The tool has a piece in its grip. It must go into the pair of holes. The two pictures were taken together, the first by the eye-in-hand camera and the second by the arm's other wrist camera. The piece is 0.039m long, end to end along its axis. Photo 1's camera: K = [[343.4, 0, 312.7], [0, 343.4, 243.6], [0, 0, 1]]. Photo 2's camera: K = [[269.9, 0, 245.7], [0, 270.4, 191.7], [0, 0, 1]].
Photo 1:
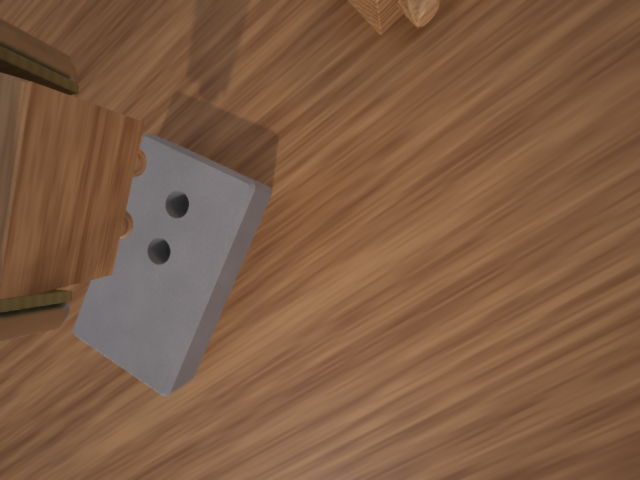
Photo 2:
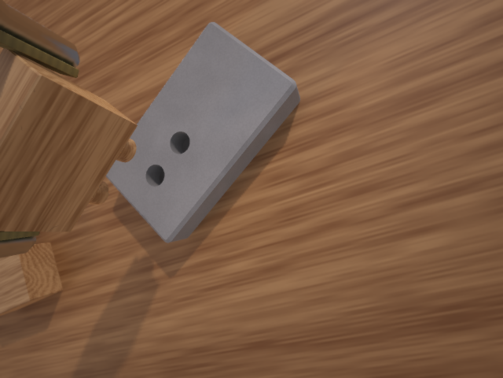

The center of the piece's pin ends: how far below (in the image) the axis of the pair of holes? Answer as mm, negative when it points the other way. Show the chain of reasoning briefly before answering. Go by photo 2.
Leading end at (114, 172), pair of holes at (167, 159)
Gap along the axis ≈ 22.5 mm
Pushed straight in, it lands at (153, 177)
Its miss has a component of 20.9 px toward the bottom of the picture
Scale that way ≈ 2.3 px/mm
Offset = 20.9 / 2.3 = 9.1 mm
Answer: +9.1
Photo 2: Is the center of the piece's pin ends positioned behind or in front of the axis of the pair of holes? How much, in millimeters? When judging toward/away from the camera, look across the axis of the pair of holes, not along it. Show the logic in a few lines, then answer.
Photo 2: leading end at (114, 172), pair of holes at (167, 159)
Photo 1: leading end at (127, 193), pair of holes at (167, 228)
Let g be the gap along the axis, d the offset away from photo 2's camera, and s the offset downward in photo 2
s ≈ 9.1 mm
In photo 2 it looks 16.5 mm out along the axis: 0.57 g + 0.82 d - 0.05 s = 16.5
In photo 1 it looks 10.9 mm out along the axis: 0.62 g - 0.78 d + 0.1 s = 10.9
Solving: g = 22.5 mm, d = 5.1 mm
Answer: 5.1 mm behind
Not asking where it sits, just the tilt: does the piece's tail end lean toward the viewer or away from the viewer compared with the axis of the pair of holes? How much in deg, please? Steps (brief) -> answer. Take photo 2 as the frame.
Leading end at (114, 172)
30 mm back along its center line: (20, 147)
If it were straight, that would be at (23, 158)
The difference has a component of 5.7 px away from the viewer
At about 2.73 px/mm, that's 5.7 / 2.73 = 2.1 mm
Its tail end leans asin(2.1 / 30) = 4° that way, so its leading end points toward the viewer
Answer: 4° away
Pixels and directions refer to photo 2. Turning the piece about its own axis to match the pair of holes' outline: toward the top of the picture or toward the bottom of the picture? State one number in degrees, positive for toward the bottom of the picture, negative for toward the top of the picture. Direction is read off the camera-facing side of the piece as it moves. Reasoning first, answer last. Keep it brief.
Across its leading end, its midline runs from (95, 202) to (134, 141)
Matched to the pair of holes, that would run from (92, 199) to (136, 143)
So it's rolled about 7° toward the top of the picture
Answer: +7
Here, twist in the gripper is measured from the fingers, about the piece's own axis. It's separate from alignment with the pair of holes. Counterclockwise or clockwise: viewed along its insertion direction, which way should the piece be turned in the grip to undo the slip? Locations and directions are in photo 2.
It should be turned counterclockwise in the grip.
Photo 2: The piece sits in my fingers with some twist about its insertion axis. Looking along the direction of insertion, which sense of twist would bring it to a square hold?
Counterclockwise
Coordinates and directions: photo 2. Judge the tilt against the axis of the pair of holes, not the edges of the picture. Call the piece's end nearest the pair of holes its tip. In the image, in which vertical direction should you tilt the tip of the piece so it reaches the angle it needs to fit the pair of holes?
Up
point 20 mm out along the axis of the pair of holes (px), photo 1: (122, 226)
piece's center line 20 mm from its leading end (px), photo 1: (65, 189)
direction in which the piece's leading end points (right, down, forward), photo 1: [0.19, -0.10, 0.98]
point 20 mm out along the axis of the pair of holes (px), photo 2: (135, 150)
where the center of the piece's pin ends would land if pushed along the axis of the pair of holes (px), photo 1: (178, 201)
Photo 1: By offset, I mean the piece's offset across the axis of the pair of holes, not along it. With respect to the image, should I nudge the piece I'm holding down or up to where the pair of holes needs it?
down
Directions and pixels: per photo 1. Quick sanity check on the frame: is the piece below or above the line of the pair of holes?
Above
